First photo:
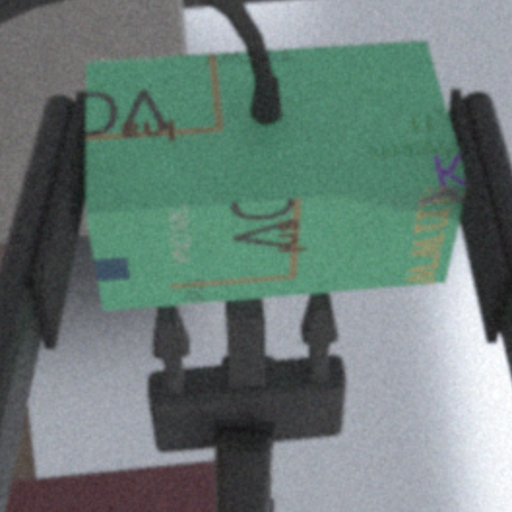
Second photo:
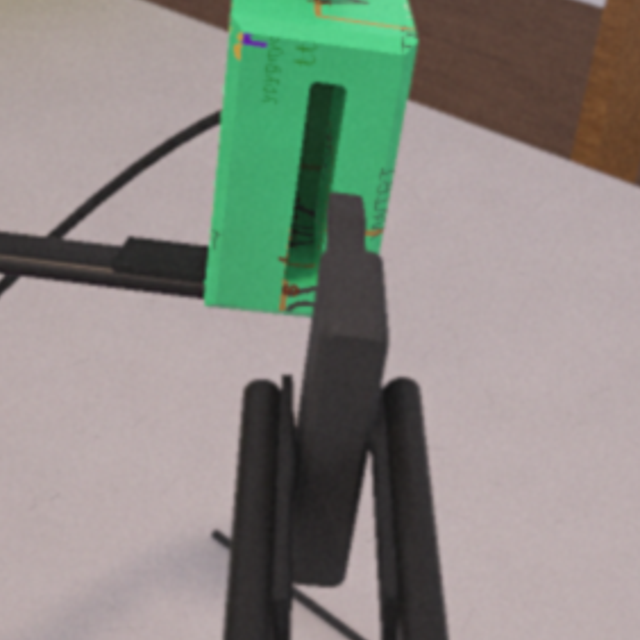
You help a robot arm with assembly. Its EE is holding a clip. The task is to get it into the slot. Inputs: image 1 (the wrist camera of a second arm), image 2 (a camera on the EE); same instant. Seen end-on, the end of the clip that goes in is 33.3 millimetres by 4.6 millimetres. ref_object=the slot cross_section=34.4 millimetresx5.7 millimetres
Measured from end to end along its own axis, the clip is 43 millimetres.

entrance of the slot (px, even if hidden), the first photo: [264, 220]
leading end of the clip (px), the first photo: [244, 306]
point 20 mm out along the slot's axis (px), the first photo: [262, 293]
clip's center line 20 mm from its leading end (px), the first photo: [246, 368]
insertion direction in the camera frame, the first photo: [0.03, -0.66, -0.75]
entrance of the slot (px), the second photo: [314, 188]
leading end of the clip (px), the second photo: [331, 290]
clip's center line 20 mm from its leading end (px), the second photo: [332, 364]
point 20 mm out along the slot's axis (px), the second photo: [317, 248]
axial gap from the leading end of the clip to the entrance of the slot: 26.9 mm
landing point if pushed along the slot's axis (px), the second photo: [325, 206]
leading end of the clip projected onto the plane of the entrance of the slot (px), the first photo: [244, 210]

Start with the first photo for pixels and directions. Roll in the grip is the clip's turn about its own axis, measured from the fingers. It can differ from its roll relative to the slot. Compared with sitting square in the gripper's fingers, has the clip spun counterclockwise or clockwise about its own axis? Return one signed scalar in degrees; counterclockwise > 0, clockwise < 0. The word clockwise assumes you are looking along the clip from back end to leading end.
-9

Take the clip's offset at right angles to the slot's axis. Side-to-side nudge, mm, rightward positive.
3.1 mm

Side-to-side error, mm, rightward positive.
-3.1 mm

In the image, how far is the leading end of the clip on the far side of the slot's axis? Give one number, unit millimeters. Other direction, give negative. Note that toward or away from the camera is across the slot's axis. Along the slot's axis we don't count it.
1.9

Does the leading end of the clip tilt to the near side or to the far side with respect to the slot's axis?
far side

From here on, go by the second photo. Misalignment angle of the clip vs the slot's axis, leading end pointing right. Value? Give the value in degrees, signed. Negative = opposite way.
2
